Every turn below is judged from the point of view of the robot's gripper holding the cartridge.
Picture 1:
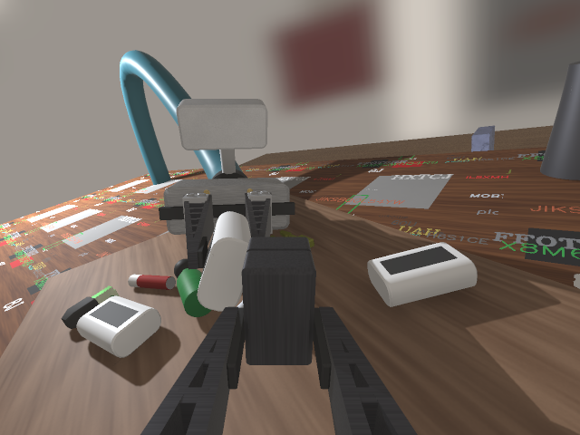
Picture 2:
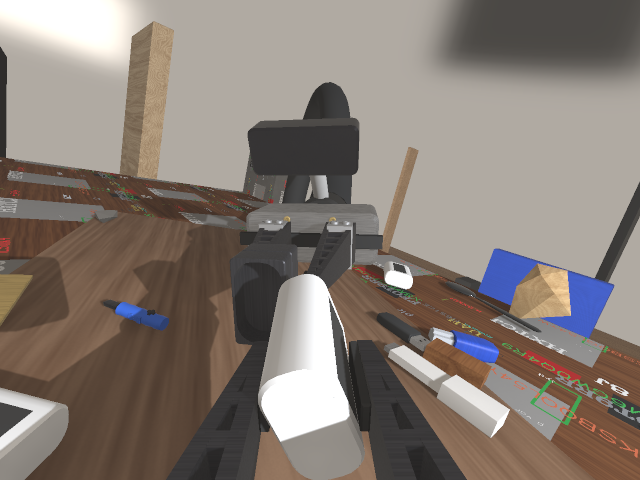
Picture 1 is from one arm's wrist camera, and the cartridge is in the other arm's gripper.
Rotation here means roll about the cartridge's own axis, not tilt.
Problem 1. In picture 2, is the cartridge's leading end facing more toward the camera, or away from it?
away
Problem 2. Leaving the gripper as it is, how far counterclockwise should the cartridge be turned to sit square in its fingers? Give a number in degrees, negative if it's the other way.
-20
